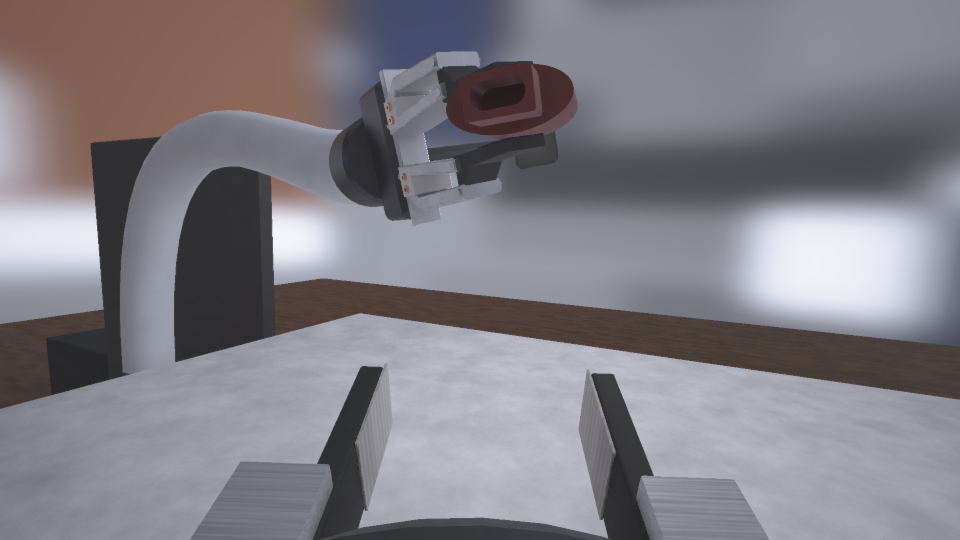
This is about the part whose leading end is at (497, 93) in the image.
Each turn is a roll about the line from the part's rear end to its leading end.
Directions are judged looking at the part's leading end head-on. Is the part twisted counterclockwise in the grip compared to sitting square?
No
